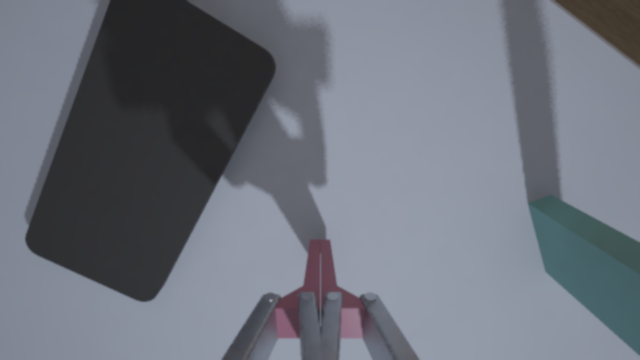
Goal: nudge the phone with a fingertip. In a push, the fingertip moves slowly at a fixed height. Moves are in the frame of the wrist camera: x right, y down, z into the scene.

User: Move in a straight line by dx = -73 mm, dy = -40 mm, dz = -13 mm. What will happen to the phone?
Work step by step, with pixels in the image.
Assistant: The push goes from (320, 252) to (175, 178).
In the image, it goes mostly left.
The center of mass is at (144, 159).
The push's line passes through the center of mass.
Pushing left, through the center of mass, slides it with almost no turn.
Answer: It slides along with almost no turn.
